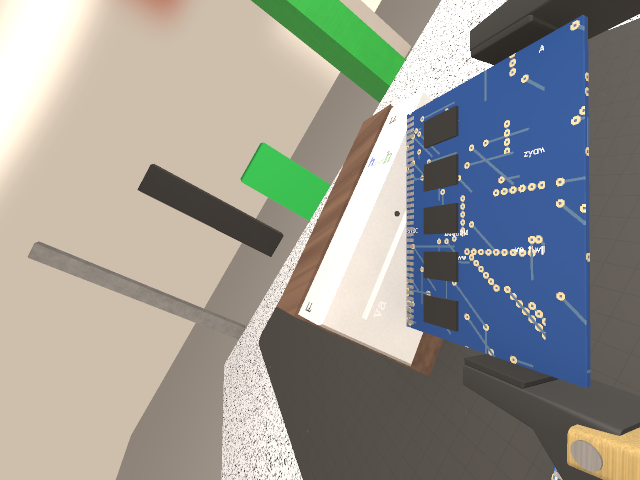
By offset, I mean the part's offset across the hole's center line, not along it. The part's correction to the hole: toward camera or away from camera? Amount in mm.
Toward camera, 1 mm.

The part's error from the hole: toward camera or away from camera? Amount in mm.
Away from camera, 1 mm.

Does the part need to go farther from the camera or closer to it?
Closer to the camera, by 1 mm.

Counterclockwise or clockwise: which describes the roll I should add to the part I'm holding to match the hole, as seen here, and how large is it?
Clockwise, 26.2°.
